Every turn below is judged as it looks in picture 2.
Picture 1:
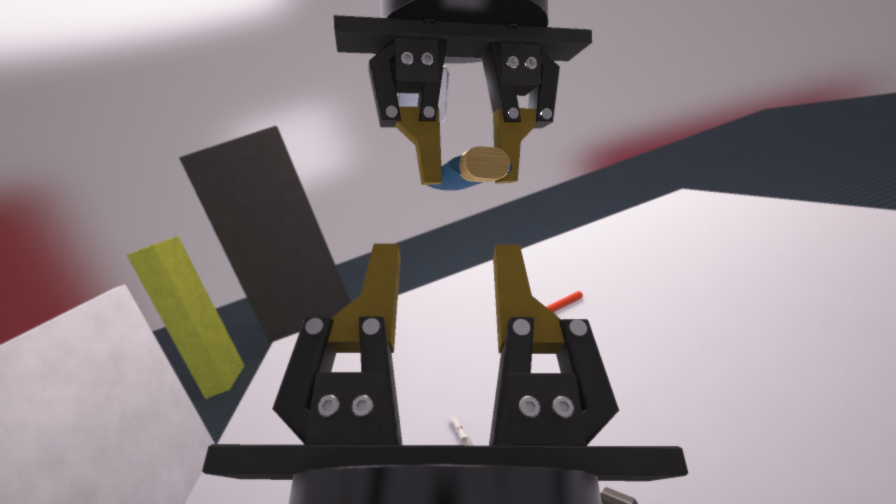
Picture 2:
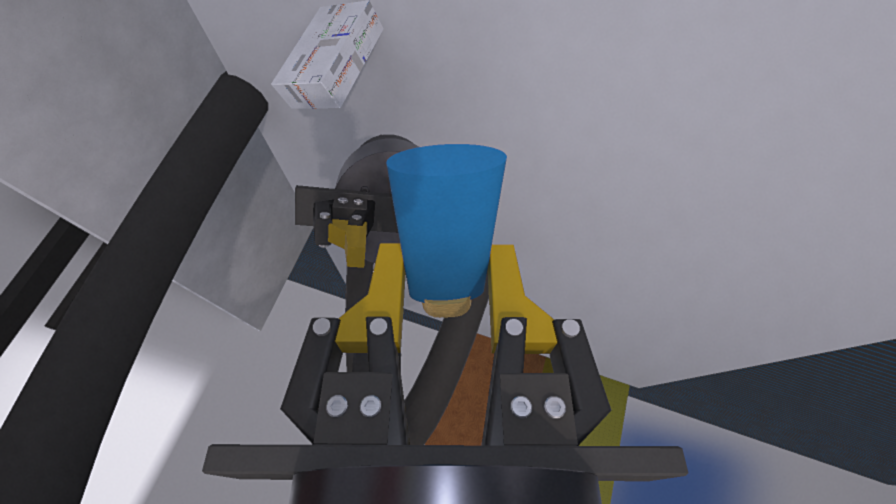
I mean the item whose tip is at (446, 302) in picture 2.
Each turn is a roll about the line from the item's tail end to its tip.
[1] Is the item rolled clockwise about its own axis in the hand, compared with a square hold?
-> No
